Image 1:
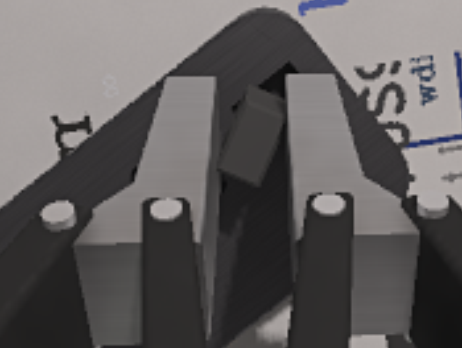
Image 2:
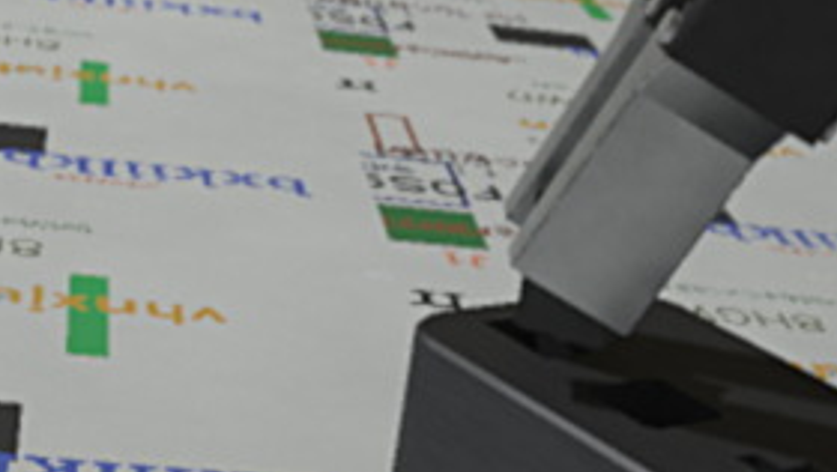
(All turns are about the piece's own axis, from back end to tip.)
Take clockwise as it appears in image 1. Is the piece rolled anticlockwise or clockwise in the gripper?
clockwise
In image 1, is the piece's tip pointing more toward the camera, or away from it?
away
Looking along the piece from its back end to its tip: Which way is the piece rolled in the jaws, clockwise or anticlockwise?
clockwise
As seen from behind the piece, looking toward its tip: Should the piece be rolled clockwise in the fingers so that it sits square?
no
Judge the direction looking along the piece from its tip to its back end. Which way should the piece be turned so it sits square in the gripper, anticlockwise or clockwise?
clockwise
